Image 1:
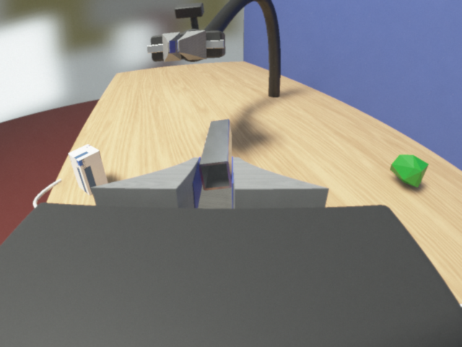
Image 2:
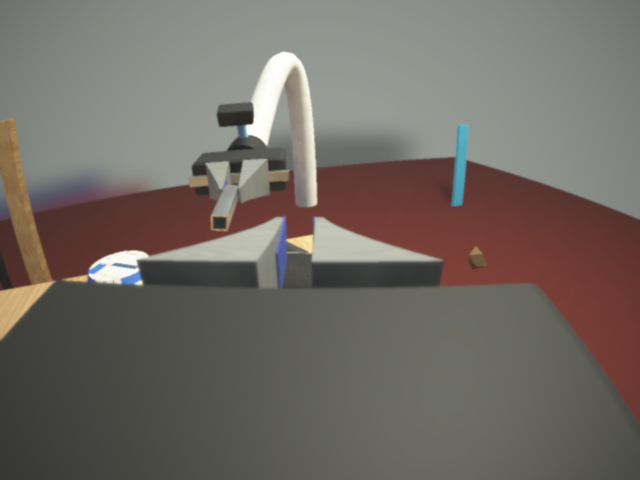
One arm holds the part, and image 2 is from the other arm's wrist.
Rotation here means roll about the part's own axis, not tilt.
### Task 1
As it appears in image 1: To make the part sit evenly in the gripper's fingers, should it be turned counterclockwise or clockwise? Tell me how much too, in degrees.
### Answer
7° clockwise
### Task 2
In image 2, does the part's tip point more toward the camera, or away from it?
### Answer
Toward
